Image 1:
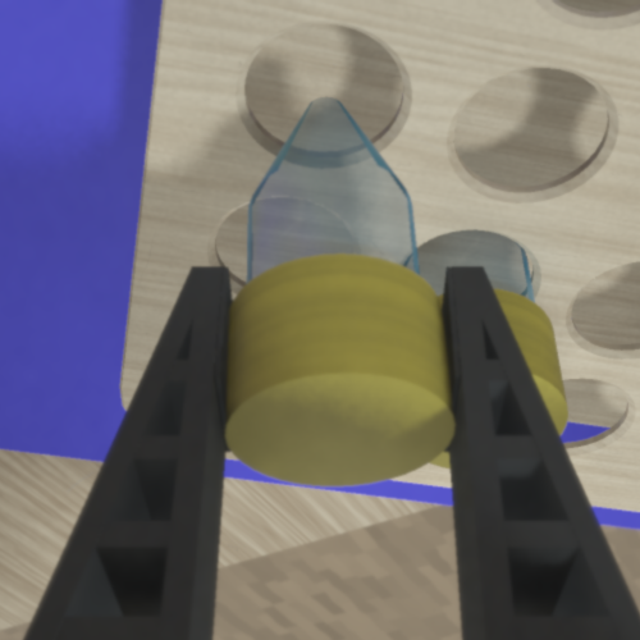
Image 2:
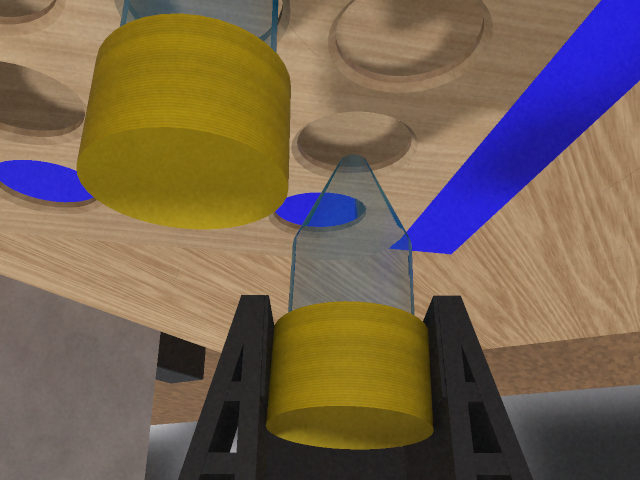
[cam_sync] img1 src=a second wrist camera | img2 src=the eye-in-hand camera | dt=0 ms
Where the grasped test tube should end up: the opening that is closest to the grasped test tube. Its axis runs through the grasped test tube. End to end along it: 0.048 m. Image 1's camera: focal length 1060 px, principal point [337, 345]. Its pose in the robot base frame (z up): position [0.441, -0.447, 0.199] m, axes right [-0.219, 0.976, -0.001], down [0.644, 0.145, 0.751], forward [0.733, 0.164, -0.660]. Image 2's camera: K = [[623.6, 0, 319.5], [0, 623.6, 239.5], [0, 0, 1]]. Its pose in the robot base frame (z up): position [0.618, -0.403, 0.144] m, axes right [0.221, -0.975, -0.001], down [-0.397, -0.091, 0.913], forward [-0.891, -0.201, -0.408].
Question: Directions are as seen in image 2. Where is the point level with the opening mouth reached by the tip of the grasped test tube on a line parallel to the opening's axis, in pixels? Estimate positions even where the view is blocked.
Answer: [353, 149]

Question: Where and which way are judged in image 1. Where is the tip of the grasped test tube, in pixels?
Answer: [325, 111]

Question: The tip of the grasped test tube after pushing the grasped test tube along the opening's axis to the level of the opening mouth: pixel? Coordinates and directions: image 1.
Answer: [325, 98]

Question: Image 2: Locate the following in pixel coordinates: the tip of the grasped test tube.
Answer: [353, 163]

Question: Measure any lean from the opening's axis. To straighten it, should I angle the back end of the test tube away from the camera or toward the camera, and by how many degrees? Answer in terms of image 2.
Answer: Away from the camera, 7 degrees

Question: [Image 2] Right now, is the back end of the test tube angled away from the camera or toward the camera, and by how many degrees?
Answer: Toward the camera, 7 degrees

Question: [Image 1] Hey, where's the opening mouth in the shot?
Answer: [324, 99]

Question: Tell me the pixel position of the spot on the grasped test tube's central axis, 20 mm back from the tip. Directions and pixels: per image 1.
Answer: [330, 228]

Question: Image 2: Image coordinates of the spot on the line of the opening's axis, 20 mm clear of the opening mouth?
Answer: [356, 248]

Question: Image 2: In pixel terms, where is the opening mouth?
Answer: [354, 149]

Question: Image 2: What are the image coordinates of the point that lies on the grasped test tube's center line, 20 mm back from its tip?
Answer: [351, 257]

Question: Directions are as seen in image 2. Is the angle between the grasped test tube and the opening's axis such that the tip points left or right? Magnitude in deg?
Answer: 2° right

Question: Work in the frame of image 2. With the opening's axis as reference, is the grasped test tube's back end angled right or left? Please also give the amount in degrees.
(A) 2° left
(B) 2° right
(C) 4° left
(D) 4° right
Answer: A
